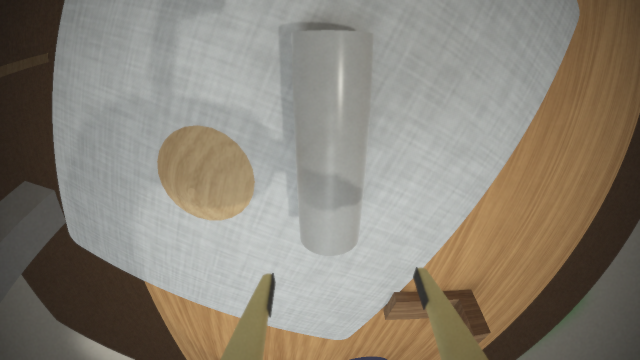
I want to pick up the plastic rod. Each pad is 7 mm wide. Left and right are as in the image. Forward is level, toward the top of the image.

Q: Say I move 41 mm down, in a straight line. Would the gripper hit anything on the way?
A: No.
